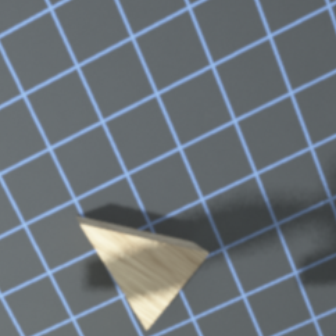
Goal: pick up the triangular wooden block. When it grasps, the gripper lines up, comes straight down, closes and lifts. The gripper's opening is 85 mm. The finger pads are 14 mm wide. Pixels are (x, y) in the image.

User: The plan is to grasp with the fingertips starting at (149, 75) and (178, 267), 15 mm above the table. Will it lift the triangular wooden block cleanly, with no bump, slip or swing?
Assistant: No.
